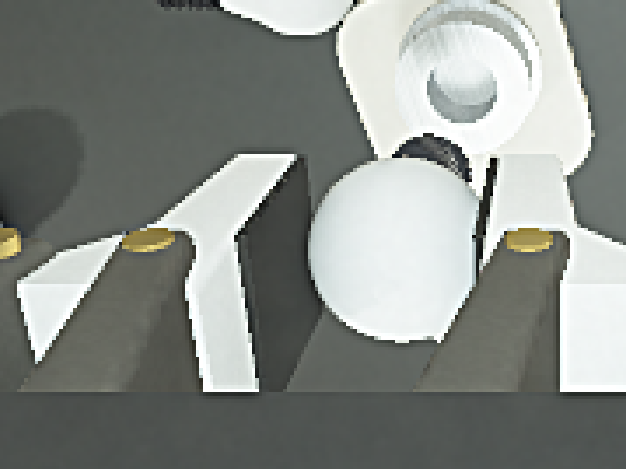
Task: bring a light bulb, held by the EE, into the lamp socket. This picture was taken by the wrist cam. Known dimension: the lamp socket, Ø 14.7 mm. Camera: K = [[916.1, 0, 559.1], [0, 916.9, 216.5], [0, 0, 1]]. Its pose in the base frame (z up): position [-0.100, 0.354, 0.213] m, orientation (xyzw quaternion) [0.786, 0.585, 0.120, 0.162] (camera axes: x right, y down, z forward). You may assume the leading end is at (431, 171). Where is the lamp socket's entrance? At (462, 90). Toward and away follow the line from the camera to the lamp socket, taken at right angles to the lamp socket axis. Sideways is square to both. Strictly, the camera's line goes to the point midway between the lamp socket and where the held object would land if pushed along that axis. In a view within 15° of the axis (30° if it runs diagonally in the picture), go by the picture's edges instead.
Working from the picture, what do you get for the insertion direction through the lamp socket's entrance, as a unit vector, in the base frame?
[0.00, 0.00, -1.00]
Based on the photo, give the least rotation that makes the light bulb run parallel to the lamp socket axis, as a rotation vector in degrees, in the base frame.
[0, 0, 0]
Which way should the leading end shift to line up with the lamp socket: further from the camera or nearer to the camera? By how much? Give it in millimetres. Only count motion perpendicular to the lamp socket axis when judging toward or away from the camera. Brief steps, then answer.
Leading end at (431, 171), lamp socket at (462, 90)
Gap along the axis ≈ 41.9 mm
Pushed straight in, it lands at (457, 100)
Its miss has a component of 11.7 px further from the camera
Scale that way ≈ 4.66 px/mm
Offset = 11.7 / 4.66 = 2.5 mm
Answer: 2.5 mm nearer
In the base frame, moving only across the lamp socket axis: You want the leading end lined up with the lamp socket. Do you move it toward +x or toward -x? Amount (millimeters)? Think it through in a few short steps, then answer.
Move to the right ≈ 0.2 mm, along [0.62, 0.78, 0.00]
Move further from the camera ≈ -2.5 mm, along [0.78, -0.62, 0.00]
x: 0.2 × 0.62 + -2.5 × 0.78 = -1.8 mm
Answer: 1.8 mm -x
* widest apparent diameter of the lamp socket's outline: 72 px
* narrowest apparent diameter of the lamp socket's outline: 68 px
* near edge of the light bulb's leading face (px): (444, 135)
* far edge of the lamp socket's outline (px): (450, 122)
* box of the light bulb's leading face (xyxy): [390, 133, 471, 209]
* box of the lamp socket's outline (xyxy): [426, 55, 497, 124]
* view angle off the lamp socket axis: 16°
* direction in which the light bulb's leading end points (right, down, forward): [0.00, -0.39, 0.92]
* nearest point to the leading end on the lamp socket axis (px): (437, 158)
